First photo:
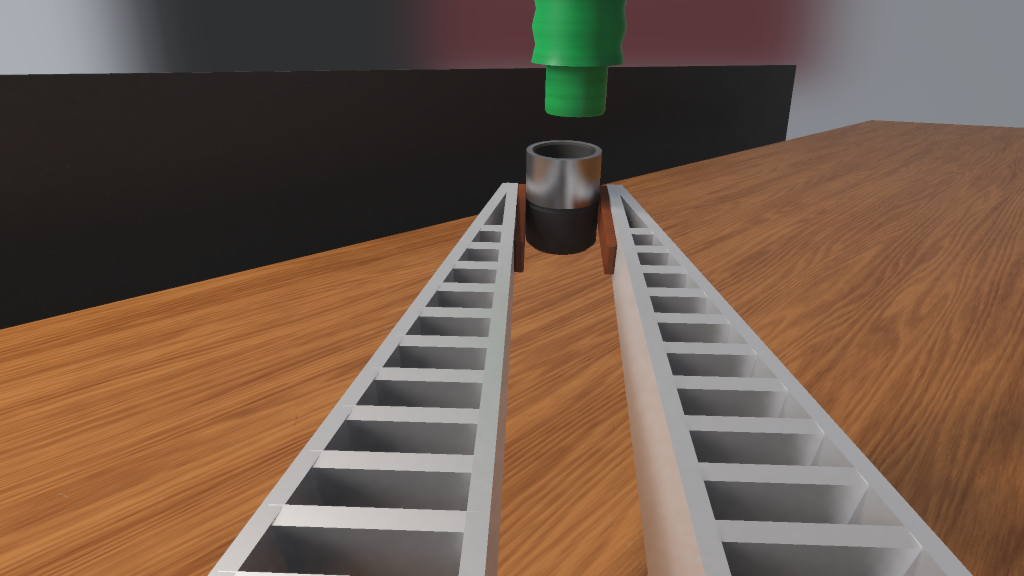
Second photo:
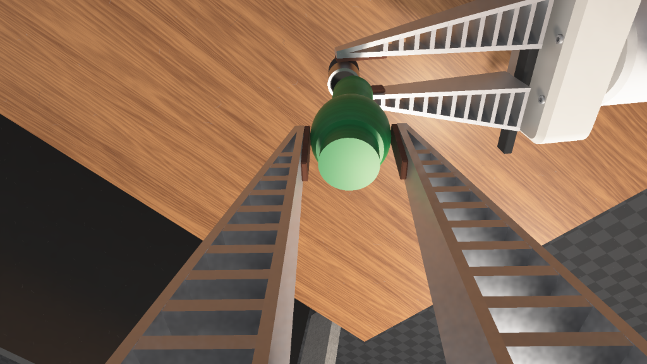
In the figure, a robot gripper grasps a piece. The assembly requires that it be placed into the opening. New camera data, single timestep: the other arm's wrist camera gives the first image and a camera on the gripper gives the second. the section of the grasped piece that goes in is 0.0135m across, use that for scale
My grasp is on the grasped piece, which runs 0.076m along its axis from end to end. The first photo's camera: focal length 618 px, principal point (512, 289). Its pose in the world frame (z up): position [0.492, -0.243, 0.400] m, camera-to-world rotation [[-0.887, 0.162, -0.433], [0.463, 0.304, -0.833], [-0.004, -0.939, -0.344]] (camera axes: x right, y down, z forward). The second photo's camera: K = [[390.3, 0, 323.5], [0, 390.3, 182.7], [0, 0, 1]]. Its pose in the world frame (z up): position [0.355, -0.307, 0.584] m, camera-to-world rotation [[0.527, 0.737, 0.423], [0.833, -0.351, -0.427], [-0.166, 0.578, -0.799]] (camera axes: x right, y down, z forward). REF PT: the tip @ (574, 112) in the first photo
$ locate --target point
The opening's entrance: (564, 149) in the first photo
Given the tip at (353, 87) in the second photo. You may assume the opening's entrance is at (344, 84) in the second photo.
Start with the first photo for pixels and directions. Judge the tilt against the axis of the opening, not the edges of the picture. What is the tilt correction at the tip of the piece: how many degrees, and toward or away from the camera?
2.8° away from the camera

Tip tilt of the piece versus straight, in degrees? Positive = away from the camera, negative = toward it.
-2.8°

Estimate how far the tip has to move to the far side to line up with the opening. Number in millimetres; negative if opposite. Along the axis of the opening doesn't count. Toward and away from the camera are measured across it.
5

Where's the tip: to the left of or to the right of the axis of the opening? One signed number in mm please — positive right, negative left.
2

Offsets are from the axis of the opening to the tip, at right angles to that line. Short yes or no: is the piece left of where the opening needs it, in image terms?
No

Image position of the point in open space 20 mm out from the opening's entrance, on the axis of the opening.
(567, 61)

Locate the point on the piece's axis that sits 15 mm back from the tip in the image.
(578, 40)

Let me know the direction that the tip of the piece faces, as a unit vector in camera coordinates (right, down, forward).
[-0.01, 0.91, 0.42]

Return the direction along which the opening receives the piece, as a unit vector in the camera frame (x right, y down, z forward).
[0.00, 0.88, 0.47]

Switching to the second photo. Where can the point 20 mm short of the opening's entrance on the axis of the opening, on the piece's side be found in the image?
(344, 98)

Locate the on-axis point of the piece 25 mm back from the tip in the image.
(352, 107)

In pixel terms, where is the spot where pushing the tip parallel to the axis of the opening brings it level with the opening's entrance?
(352, 80)

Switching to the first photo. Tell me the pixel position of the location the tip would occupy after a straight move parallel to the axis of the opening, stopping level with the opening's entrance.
(572, 155)
